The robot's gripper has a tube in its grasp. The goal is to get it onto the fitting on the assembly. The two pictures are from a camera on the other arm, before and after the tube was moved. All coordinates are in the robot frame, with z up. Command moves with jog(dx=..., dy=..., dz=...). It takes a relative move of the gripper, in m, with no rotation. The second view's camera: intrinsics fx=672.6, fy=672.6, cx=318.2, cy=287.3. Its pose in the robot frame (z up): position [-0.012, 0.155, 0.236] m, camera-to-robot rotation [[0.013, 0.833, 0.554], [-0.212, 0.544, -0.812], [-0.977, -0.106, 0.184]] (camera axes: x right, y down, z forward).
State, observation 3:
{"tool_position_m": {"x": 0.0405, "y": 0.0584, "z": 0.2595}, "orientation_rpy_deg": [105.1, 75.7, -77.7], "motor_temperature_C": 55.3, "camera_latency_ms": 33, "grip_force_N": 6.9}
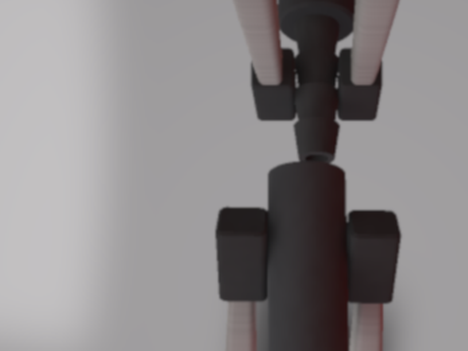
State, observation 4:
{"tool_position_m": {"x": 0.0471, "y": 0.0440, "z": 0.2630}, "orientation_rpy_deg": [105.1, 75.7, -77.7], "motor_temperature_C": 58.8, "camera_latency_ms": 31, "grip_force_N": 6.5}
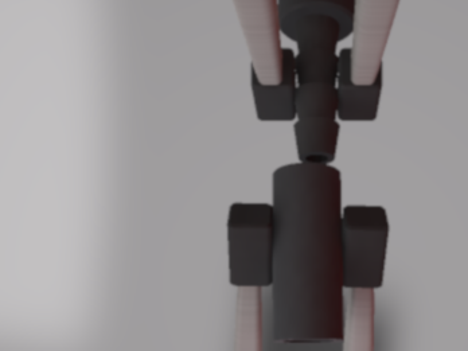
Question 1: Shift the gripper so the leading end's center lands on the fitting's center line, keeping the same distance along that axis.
jog(dx=0.0003, dy=-0.0007, dz=-0.0018)
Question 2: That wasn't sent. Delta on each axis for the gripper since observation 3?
{"x": 0.0066, "y": -0.0144, "z": 0.0035}
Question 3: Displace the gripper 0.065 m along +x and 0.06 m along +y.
jog(dx=0.0650, dy=0.0600, dz=0.0000)
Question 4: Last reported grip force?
6.5 N
